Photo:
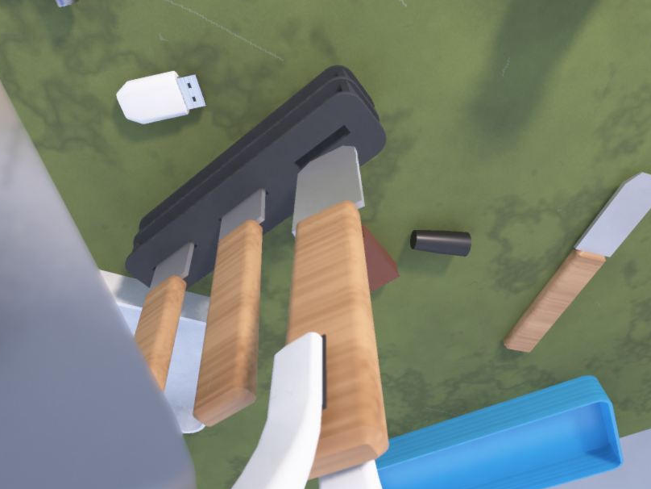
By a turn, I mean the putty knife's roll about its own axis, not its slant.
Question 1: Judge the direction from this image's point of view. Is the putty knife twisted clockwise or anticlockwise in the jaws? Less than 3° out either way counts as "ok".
Clockwise
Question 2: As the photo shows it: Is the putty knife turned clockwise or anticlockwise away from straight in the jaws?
Clockwise
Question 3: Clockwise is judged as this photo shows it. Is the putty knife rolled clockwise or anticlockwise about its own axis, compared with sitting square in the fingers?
Clockwise
